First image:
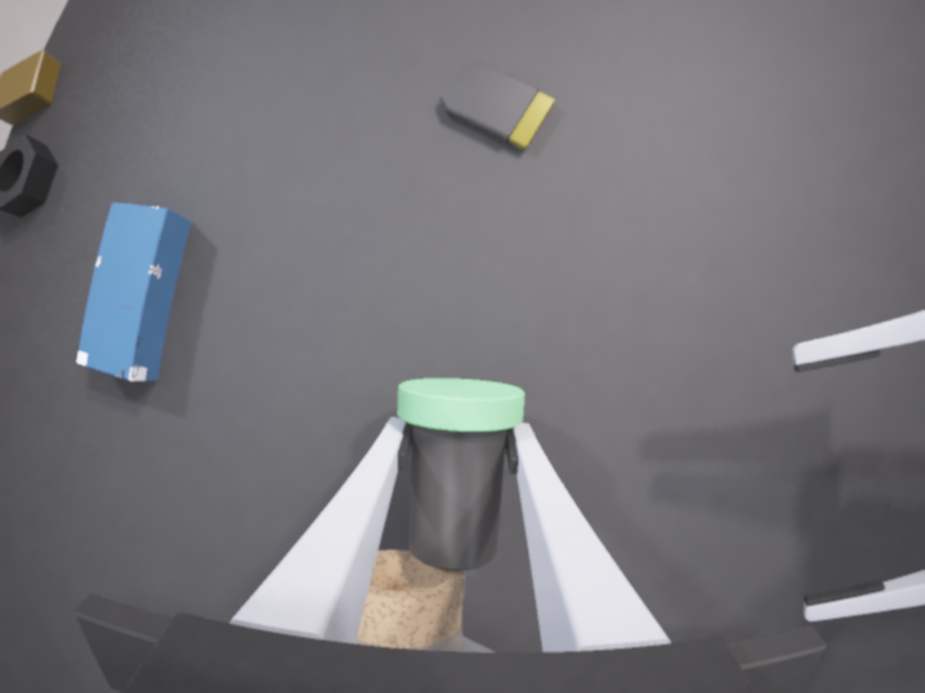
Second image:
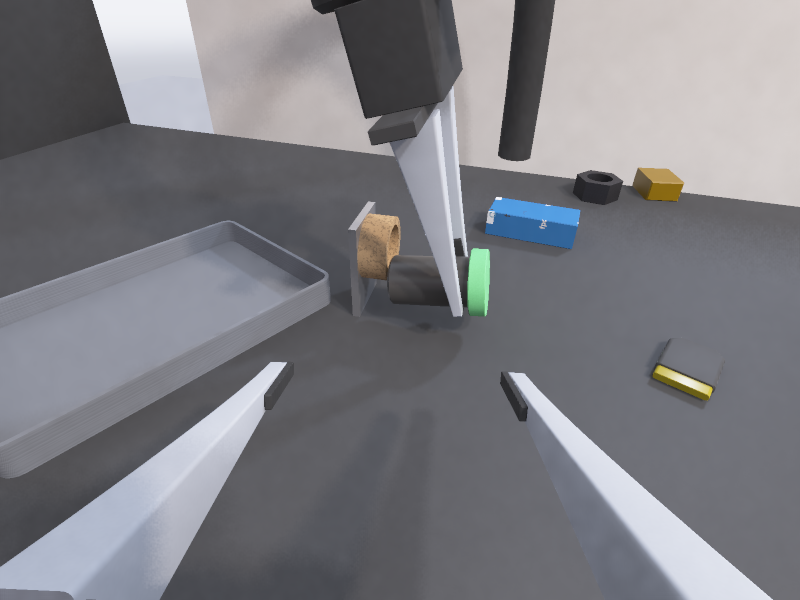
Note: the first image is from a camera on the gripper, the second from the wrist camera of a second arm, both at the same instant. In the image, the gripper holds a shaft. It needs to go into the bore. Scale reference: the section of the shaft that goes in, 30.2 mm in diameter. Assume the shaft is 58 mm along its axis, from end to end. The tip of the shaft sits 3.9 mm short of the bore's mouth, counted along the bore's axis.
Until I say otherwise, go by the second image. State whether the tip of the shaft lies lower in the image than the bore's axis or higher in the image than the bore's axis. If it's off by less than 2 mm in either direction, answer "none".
Lower
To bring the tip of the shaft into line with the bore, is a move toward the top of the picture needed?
Yes
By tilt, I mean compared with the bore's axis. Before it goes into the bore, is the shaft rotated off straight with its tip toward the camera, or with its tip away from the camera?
It's rotated with its tip away from the camera.
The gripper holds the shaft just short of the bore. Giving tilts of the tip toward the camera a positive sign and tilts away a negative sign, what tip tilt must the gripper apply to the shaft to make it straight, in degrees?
+4°
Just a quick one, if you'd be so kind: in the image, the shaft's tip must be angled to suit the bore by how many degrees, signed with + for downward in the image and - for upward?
-6°
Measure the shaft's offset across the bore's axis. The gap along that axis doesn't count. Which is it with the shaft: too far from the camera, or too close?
Too close to the camera, 7 mm.
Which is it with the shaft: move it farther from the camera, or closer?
Move it farther from the camera, 7 mm.
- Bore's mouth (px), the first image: [401, 571]
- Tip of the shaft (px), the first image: [452, 551]
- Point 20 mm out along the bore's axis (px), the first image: [402, 514]
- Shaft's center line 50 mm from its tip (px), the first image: [460, 411]
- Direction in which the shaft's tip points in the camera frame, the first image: [-0.05, 1.00, 0.07]
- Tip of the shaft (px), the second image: [393, 279]
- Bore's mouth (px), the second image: [393, 248]
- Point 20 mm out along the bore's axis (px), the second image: [424, 252]
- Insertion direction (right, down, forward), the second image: [-0.97, -0.14, 0.17]
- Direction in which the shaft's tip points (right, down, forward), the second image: [-0.97, -0.05, 0.25]
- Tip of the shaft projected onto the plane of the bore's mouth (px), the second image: [387, 278]
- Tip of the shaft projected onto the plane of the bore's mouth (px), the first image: [452, 561]
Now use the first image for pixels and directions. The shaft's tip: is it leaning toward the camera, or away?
away
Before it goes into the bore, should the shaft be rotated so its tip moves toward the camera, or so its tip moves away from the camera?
It should be rotated so its tip moves toward the camera.
